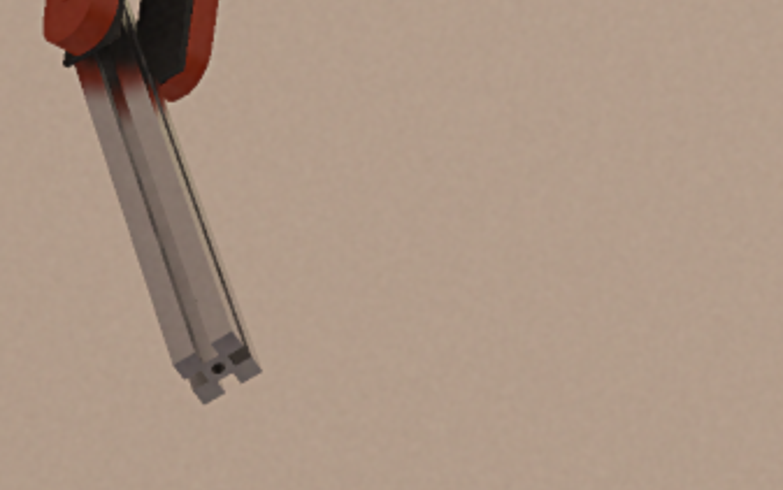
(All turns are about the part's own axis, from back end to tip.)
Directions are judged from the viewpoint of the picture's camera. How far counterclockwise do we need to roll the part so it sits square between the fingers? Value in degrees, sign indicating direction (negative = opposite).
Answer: +24

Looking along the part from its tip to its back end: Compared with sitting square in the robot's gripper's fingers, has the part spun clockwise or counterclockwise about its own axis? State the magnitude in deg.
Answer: Clockwise, 24 deg
